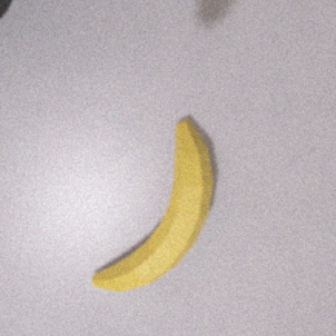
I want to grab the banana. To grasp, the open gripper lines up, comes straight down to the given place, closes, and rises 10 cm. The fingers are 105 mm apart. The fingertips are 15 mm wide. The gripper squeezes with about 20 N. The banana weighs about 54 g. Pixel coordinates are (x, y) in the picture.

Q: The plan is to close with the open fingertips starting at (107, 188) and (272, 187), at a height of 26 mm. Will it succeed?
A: No
